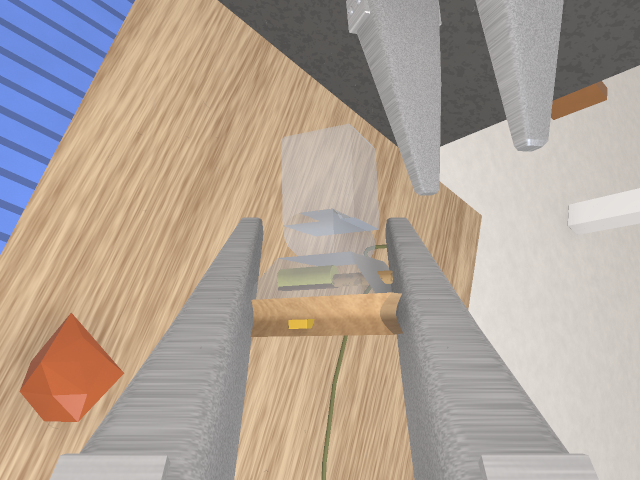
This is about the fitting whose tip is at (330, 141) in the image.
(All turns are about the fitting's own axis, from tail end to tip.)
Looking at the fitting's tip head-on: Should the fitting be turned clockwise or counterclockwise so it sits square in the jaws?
Counterclockwise
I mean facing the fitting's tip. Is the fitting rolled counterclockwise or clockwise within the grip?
Clockwise
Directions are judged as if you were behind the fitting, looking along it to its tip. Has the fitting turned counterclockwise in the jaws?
Yes
